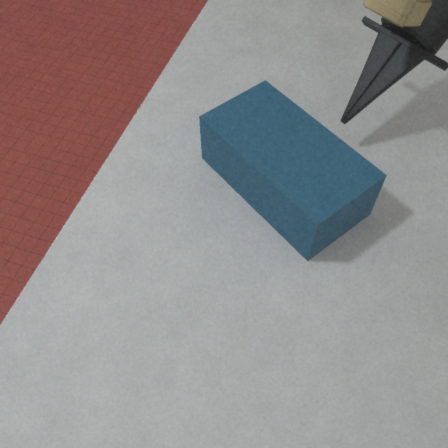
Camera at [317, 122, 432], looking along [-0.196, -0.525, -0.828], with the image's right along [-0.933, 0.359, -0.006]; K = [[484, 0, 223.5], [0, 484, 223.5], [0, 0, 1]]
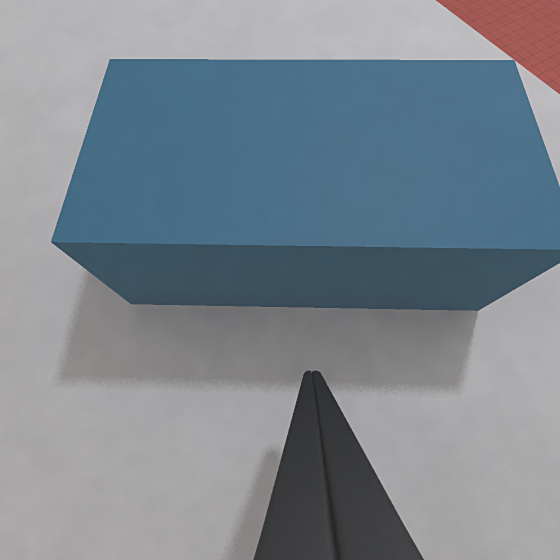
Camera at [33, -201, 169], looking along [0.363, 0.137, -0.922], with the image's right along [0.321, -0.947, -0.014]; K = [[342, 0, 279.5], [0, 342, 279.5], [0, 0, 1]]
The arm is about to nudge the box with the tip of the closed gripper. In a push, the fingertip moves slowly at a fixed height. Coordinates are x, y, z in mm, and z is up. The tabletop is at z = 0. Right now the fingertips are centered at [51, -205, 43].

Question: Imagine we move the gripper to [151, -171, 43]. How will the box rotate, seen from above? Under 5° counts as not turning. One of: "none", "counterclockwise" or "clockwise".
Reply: none

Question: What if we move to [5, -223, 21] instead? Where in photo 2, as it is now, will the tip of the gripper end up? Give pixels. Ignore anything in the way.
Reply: [319, 524]

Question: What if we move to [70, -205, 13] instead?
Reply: [318, 344]

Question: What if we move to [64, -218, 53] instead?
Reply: [362, 349]

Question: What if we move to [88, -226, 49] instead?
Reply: [396, 296]

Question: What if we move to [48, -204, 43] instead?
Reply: [305, 384]

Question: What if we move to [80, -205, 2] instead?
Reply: [322, 330]
